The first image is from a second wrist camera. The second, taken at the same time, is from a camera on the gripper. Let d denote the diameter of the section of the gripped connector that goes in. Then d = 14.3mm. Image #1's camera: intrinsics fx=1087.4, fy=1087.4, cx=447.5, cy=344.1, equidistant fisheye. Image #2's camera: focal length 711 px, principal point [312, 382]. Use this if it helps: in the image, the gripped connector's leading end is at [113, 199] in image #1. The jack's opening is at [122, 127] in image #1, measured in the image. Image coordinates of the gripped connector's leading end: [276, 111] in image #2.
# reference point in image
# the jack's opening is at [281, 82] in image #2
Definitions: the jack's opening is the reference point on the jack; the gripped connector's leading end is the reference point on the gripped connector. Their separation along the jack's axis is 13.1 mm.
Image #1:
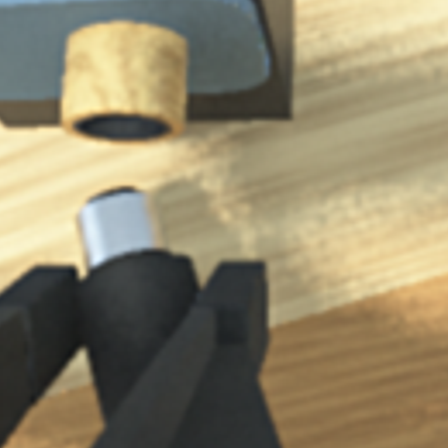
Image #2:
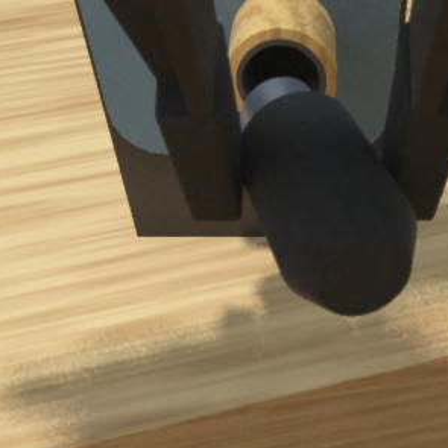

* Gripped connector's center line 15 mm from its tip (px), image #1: [133, 283]
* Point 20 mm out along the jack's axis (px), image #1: [117, 243]
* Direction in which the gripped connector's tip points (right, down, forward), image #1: [-0.31, -0.94, 0.16]
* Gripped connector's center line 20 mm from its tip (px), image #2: [308, 171]
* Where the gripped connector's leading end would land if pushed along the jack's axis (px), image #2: [278, 70]
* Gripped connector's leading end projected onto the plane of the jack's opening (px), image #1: [116, 123]
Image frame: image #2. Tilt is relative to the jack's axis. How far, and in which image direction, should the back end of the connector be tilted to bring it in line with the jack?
16.2° to the left
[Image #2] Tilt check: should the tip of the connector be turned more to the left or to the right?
right
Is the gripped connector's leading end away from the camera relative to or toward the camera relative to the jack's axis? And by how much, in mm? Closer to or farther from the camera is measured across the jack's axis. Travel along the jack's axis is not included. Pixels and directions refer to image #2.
Toward, 2 mm
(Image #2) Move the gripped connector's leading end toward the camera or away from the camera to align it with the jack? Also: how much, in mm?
Away, 2 mm
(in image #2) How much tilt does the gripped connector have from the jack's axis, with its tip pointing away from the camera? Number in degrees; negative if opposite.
7.0
